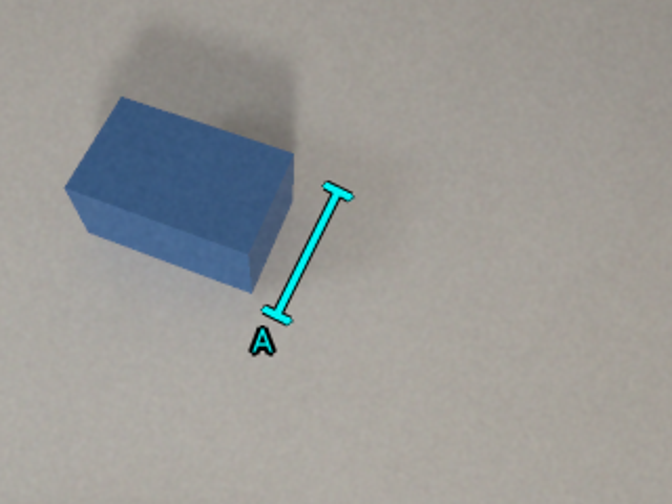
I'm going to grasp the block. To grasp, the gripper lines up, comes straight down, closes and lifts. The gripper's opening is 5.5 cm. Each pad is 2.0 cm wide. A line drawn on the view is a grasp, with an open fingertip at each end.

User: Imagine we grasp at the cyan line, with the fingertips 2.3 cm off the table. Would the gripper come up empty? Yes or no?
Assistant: Yes
